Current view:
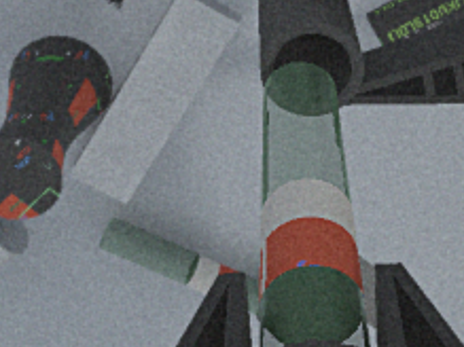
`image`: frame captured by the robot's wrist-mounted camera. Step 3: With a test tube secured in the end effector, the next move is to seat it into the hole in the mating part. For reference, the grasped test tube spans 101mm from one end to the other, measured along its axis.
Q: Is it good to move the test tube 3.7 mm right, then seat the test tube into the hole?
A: Yes. It's already straight, so go ahead.

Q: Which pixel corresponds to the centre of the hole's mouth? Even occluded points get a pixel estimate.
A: (312, 71)

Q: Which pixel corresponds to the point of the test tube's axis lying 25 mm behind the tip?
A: (303, 148)

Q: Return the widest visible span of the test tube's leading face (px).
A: 66

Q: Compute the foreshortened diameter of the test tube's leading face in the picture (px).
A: 58

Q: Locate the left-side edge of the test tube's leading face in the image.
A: (267, 96)

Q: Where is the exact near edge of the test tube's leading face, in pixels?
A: (295, 63)

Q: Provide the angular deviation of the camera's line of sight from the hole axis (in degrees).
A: 26

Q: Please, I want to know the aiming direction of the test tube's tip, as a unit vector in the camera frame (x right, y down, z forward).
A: [-0.03, -0.38, 0.93]

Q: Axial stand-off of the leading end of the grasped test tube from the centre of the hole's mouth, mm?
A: 11.2 mm

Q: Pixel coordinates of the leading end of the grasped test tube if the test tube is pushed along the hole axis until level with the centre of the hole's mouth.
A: (297, 71)
